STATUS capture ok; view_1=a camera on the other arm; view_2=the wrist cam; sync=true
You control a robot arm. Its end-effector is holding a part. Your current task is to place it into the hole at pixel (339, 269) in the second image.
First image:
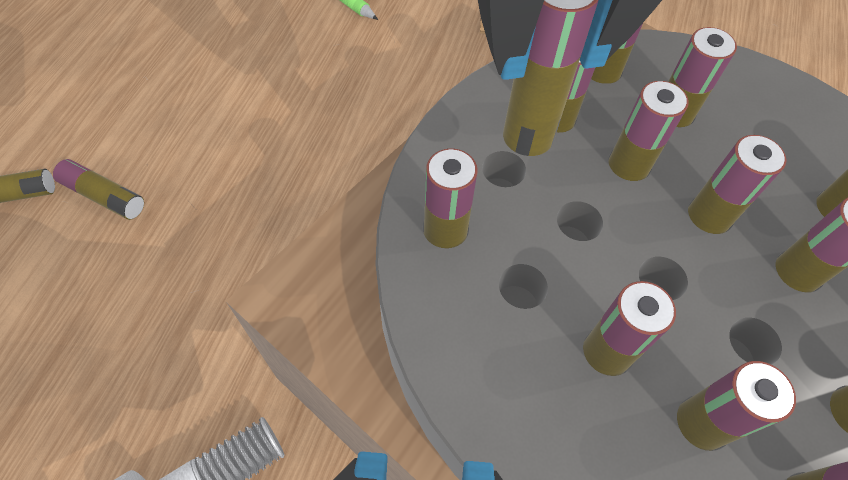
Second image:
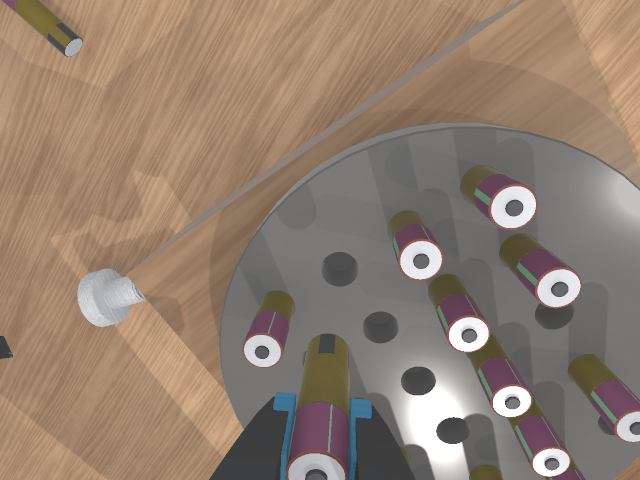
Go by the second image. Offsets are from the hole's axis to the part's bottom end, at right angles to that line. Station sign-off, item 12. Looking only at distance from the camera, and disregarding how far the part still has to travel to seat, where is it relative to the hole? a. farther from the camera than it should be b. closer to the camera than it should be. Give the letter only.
a
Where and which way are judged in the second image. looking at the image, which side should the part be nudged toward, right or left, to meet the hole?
right
